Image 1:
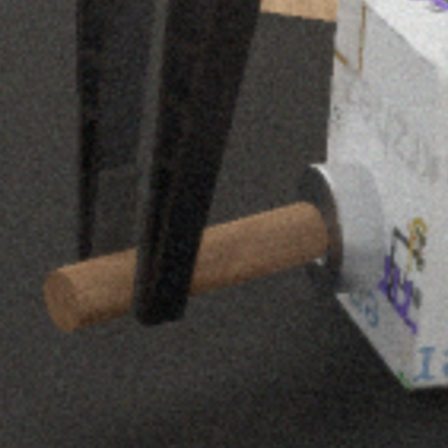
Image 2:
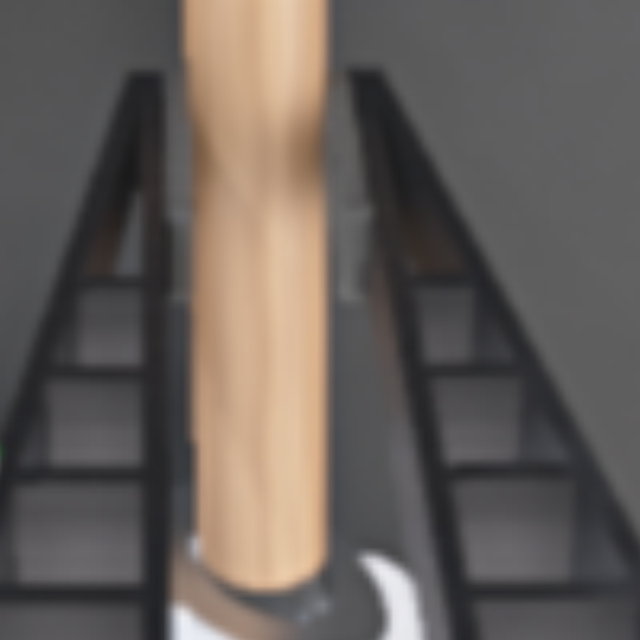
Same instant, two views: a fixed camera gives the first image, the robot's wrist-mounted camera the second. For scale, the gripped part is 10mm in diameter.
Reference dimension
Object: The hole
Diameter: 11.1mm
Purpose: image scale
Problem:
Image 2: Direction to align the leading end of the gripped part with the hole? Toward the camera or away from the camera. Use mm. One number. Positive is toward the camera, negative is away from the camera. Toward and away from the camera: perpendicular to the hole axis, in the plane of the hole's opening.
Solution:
0

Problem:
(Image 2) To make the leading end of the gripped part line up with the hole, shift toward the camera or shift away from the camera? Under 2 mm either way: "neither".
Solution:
neither

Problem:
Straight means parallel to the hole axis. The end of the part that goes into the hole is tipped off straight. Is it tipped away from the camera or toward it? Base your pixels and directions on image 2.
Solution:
away

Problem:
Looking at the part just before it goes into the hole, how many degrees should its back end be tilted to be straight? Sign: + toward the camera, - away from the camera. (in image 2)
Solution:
-7°

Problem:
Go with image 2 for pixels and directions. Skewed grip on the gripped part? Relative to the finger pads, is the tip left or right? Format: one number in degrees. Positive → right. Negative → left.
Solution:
+1

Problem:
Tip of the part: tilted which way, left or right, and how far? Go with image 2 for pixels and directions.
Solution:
20° to the right

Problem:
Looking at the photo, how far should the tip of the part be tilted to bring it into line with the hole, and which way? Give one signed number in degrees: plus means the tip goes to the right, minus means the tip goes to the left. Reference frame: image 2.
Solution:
-20°
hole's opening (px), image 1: (318, 229)
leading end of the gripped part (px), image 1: (308, 231)
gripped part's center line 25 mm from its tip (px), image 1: (193, 264)
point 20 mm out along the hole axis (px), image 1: (206, 237)
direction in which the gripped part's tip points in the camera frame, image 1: [0.84, -0.13, 0.53]
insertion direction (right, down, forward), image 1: [0.98, -0.04, 0.20]
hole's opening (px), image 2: (263, 569)
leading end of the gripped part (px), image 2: (261, 548)
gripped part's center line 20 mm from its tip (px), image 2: (258, 334)
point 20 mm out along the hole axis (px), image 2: (353, 367)
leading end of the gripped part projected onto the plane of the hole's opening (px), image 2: (253, 567)
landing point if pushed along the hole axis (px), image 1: (319, 230)
